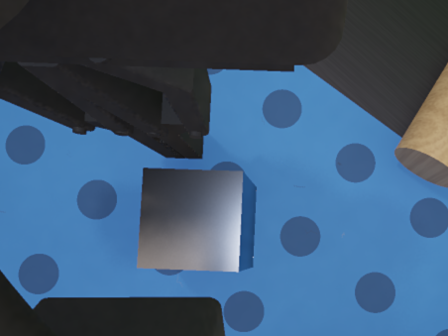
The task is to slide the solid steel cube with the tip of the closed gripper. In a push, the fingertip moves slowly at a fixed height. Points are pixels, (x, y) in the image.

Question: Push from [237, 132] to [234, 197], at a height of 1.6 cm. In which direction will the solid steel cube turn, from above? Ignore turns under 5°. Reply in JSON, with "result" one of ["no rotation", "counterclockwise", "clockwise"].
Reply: {"result": "clockwise"}
